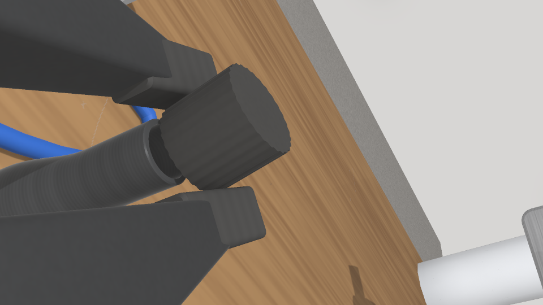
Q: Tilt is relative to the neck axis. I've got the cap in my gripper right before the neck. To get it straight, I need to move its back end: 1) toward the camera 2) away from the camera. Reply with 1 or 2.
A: 1
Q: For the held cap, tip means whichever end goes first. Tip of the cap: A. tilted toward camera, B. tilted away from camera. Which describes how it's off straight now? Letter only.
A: A
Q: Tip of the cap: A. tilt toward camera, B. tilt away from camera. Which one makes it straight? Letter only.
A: B
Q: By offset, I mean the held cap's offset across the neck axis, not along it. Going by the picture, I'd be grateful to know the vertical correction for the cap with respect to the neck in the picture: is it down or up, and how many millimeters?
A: Up, 1.4 mm
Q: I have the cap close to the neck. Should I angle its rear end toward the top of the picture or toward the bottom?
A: Bottom
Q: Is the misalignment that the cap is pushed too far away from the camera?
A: Yes
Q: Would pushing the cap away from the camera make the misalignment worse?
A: Yes
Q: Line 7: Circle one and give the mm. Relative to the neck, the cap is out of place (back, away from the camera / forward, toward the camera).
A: Back, away from the camera, 4.9 mm
